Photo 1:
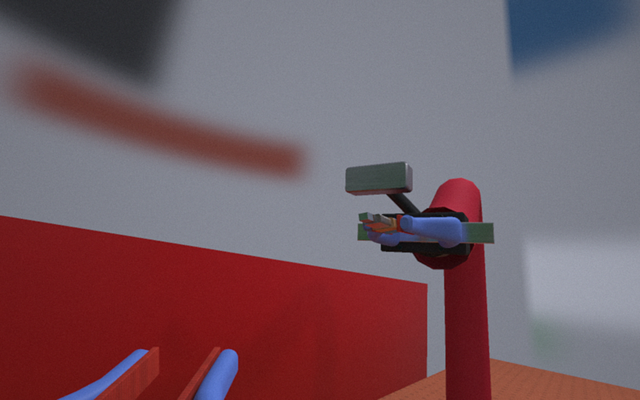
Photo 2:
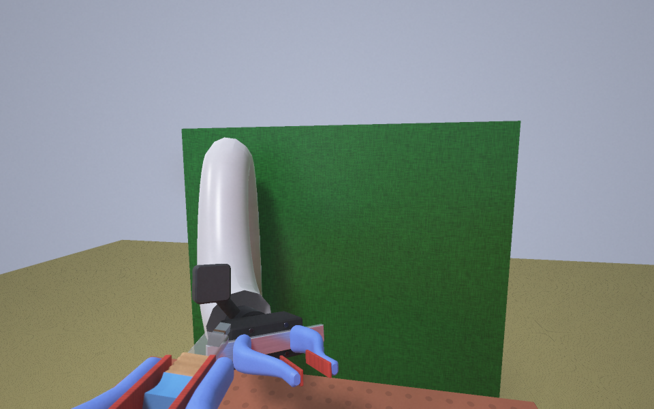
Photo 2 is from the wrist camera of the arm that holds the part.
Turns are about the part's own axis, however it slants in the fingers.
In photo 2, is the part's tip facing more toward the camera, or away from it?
Away
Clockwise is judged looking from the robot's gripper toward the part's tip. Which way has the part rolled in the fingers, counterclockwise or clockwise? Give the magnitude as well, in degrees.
10 degrees clockwise
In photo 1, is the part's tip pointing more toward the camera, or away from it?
Toward
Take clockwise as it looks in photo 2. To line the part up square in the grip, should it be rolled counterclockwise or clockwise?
Counterclockwise
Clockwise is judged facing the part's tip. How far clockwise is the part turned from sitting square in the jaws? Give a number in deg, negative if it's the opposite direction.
-10
